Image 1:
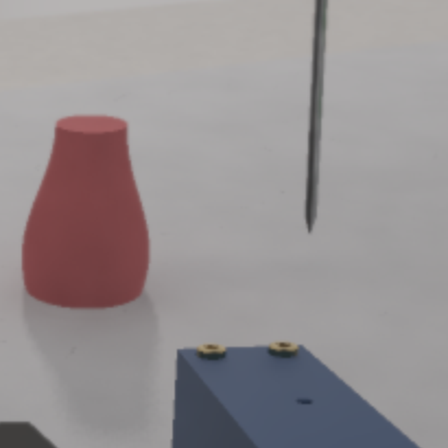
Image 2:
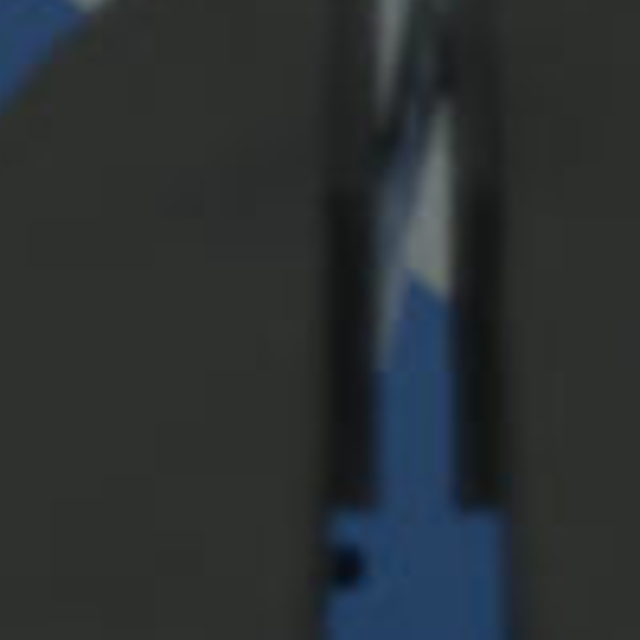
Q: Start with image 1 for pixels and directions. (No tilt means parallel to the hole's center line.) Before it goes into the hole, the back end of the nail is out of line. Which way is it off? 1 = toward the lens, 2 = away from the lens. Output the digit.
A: 2

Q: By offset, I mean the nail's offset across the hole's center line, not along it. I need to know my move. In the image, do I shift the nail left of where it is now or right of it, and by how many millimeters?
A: Right of it, 1.6 mm

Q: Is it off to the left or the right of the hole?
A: left

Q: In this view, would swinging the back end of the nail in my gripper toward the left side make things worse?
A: Yes

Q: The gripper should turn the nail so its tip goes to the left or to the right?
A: So the tip goes to the left.
